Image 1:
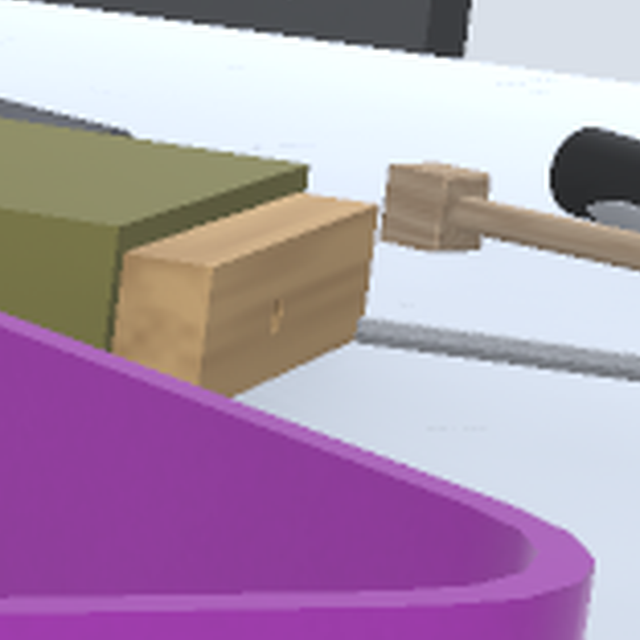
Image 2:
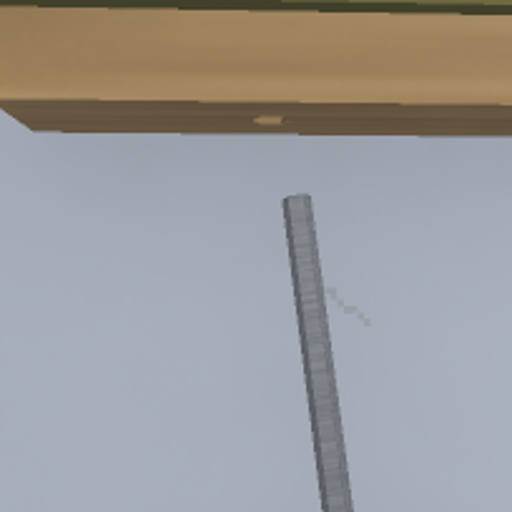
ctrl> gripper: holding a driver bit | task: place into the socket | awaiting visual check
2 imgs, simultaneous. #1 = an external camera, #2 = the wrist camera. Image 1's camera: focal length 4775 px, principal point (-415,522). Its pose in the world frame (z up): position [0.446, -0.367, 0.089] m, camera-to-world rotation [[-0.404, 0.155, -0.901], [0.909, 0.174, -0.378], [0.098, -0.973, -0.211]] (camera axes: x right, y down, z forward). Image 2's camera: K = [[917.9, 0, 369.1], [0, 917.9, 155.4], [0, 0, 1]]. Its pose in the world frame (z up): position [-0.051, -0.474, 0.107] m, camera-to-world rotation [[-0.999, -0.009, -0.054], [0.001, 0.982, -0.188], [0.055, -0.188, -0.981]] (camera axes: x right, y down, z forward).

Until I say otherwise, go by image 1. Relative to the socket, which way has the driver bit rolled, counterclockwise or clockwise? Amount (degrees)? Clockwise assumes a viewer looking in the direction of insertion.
Unclear from this view: probably between 25 degrees clockwise and 8 degrees counterclockwise. I'd look again from closer, or from another side.
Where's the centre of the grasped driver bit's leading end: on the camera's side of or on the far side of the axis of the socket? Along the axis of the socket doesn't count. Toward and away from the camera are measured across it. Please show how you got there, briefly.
Image 1: leading end at (357,329), socket at (276,316)
Image 2: leading end at (296,196), socket at (272,120)
Let g be the gap along the axis, d the offset away from image 1's camera, and s the offset downward in image 1
s ≈ -0.1 mm
In image 1 it looks 8.6 mm out along the axis: 0.97 g + 0.25 d = 8.6
In image 2 it looks 2.7 mm across the axis (right is positive): 0.99 d - 0.11 s = 2.7
Solving: g = 8.2 mm, d = 2.7 mm
=> far side
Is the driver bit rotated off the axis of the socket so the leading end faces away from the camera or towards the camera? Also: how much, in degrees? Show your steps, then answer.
If it were straight, the driver bit would be seen about 76° from end-on
It's seen about 85° from end-on
Its back end leans 85 - 76 = 9° away from the camera, so its leading end points towards the camera
=> 9 degrees towards
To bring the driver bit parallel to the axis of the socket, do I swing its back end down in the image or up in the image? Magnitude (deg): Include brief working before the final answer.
Leading end at (357,329)
20 mm back along its center line: (546,355)
If it were straight, that would be at (542,359)
The difference has a component of 5.0 px up in the image
At about 9.53 px/mm, that's 5.0 / 9.53 = 0.5 mm
Its back end leans asin(0.5 / 20) = 1° that way, so its leading end points down in the image
=> 1 degree down
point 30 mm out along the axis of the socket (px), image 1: (554,361)
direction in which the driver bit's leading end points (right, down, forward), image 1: [-0.96, -0.15, 0.25]
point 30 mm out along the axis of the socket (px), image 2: (266,408)
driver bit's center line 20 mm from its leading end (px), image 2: (321,387)
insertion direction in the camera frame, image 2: [0.00, -0.98, 0.19]
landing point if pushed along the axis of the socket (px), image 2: (297,122)
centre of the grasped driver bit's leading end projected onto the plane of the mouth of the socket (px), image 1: (283,317)
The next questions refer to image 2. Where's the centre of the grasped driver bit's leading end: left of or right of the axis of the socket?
right
